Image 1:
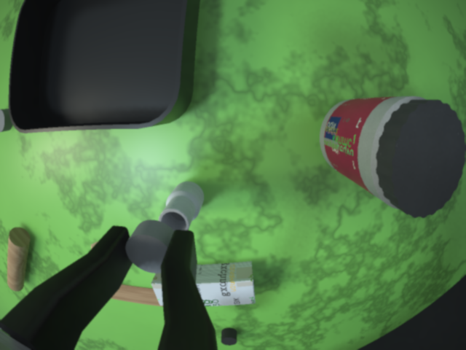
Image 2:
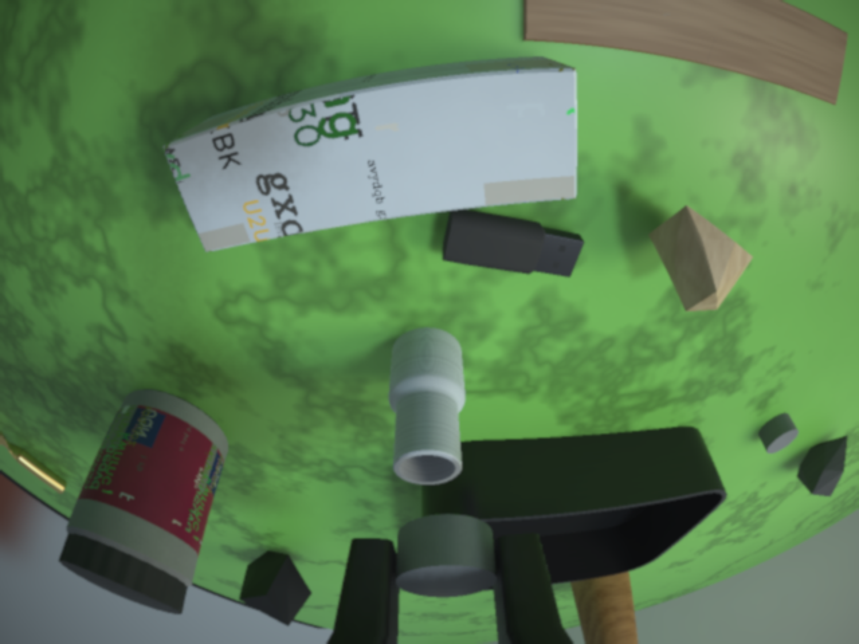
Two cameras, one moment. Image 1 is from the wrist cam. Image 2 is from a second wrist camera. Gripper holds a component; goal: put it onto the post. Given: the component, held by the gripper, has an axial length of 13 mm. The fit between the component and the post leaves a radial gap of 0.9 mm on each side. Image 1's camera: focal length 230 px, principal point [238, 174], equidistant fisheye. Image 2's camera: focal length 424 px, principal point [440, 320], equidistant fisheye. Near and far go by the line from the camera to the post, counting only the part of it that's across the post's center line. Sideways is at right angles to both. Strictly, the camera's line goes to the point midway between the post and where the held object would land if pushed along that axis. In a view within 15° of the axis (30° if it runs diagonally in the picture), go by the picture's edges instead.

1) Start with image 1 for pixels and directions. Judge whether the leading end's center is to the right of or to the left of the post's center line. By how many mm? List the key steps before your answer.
Leading end at [156, 238], post at [173, 223]
Gap along the axis ≈ 18.9 mm
Pushed straight on, it lands at [166, 222]
Its miss has a component of 6.8 px left
Scale that way ≈ 1.76 px/mm
Offset = 6.8 / 1.76 = 3.9 mm
Answer: 3.9 mm left

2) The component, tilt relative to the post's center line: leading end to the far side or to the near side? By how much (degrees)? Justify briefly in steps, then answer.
Leading end at [156, 238]
10 mm back along its center line: [150, 251]
If it were straight, that would be at [149, 249]
The difference has a component of 1.1 px to the far side
At about 1.6 px/mm, that's 1.1 / 1.6 = 0.7 mm
Its back end leans asin(0.7 / 10) = 4° that way, so its leading end points to the near side
Answer: 4° to the near side
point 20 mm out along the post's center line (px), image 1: [163, 242]
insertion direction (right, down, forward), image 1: [-0.01, -0.26, 0.96]
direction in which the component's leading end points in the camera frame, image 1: [-0.01, -0.35, 0.94]
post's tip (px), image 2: [427, 469]
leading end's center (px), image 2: [444, 535]
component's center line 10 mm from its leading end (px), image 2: [445, 572]
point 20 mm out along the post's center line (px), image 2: [428, 538]
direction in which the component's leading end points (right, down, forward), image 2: [-0.02, -0.57, 0.82]
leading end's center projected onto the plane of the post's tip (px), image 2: [442, 470]
